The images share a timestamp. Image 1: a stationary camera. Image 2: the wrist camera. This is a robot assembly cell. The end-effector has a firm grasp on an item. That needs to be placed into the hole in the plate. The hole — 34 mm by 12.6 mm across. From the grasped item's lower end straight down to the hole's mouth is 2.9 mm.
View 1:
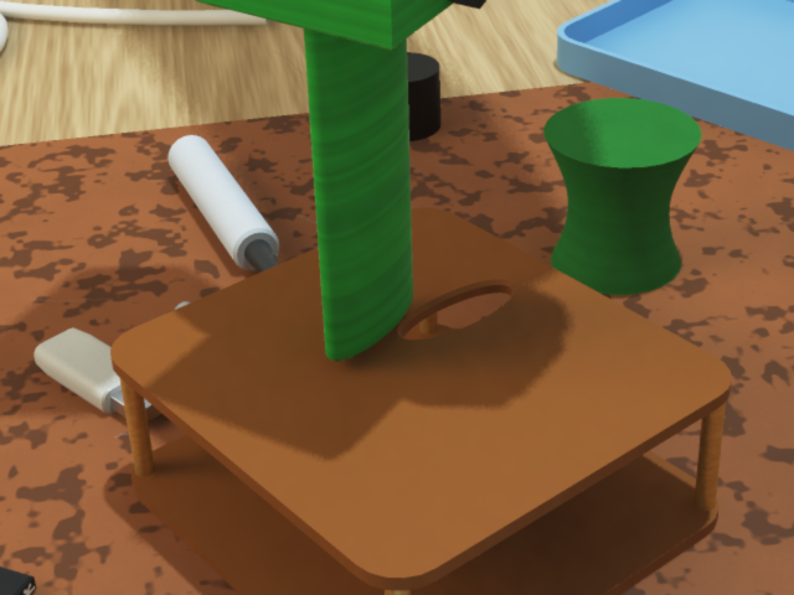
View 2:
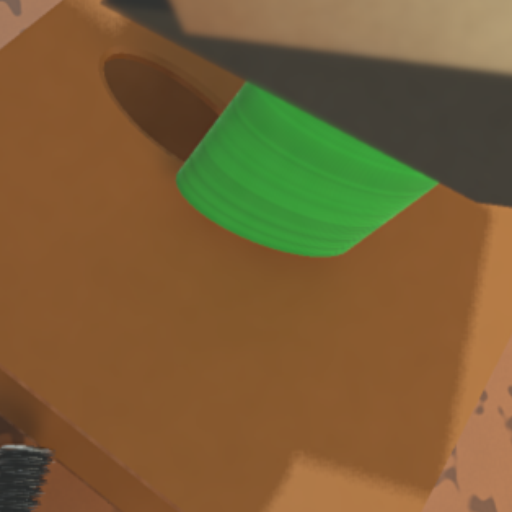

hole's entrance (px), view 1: (457, 308)
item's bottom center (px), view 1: (370, 325)
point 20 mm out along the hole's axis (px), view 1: (456, 237)
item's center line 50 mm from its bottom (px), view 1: (362, 139)
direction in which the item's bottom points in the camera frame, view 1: [0.03, 0.82, 0.58]
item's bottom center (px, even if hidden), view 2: (264, 211)
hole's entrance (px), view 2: (181, 115)
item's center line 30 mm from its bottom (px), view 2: (329, 150)
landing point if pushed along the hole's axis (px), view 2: (260, 216)
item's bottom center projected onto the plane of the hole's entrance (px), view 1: (371, 335)
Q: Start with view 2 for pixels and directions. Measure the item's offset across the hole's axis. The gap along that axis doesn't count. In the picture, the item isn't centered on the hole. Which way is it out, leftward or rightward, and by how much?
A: Rightward, 16.8 mm
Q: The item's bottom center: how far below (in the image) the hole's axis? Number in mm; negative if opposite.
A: 16.2
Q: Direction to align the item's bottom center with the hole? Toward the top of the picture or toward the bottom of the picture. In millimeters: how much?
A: up, 16.2 mm
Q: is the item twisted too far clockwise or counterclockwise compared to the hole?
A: counterclockwise
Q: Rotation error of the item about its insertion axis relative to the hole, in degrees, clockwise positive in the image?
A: -19
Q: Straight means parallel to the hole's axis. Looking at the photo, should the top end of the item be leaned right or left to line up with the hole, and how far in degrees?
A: Left, 2°
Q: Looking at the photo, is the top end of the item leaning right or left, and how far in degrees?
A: Right, 2°
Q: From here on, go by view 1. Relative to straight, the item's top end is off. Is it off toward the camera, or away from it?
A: toward
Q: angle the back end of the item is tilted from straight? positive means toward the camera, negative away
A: +3°
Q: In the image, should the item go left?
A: No
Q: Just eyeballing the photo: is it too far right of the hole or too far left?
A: It's too far left.
